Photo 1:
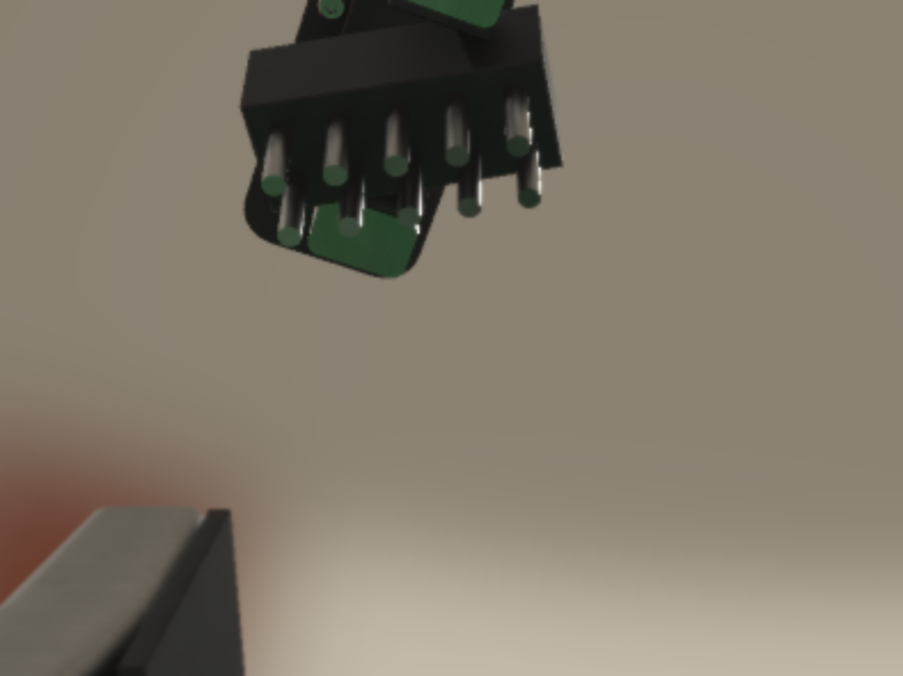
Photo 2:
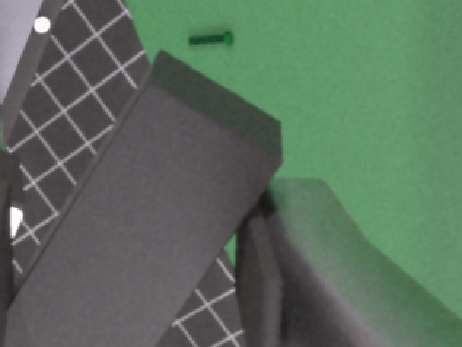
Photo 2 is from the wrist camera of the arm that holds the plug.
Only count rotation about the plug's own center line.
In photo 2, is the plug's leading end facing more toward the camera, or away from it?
Away
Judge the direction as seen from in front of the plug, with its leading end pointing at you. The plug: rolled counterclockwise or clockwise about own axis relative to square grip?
Counterclockwise
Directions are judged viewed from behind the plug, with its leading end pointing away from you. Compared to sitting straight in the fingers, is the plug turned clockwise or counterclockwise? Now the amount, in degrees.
Clockwise, 30°
